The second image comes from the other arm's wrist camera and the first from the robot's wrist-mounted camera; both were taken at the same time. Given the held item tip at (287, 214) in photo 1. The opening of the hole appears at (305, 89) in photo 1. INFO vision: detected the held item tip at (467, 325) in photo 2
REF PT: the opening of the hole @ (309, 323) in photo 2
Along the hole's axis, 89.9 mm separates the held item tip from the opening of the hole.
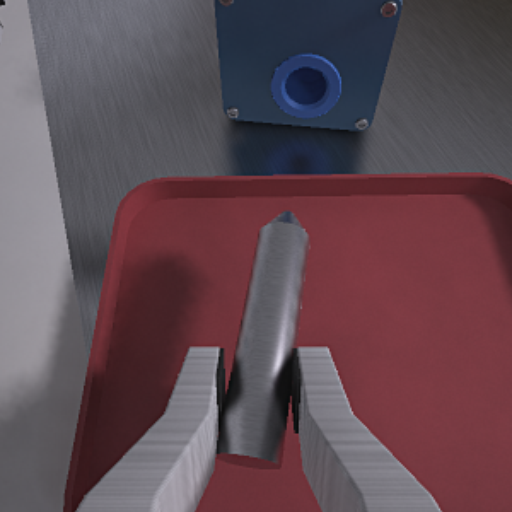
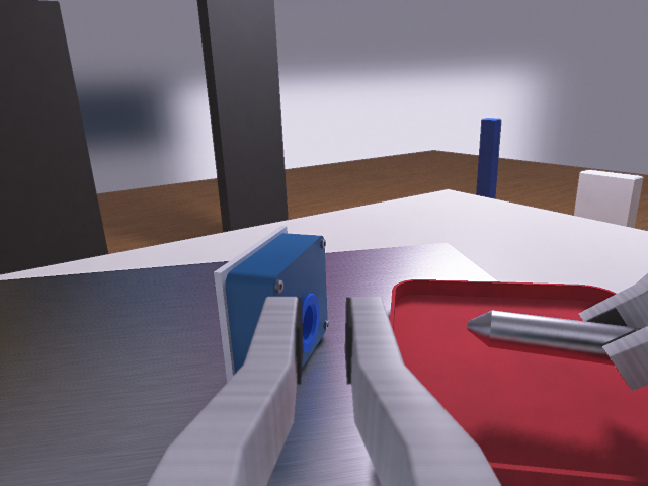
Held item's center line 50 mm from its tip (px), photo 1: (268, 333)
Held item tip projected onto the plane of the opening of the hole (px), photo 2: (308, 306)
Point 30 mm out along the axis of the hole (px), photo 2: (358, 329)

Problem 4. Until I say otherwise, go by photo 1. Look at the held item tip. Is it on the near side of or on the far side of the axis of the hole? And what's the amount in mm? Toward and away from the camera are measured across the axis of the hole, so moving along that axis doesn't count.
Near side, 10.7 mm

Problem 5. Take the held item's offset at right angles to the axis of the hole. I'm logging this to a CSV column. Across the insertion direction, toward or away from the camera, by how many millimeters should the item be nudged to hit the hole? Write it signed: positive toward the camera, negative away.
-10.7
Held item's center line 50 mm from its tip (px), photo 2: (572, 339)
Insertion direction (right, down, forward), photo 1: [0.13, -0.86, 0.49]
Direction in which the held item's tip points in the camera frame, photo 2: [-0.94, -0.08, 0.33]
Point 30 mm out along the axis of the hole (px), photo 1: (300, 130)
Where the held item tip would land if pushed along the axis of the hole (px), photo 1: (307, 69)
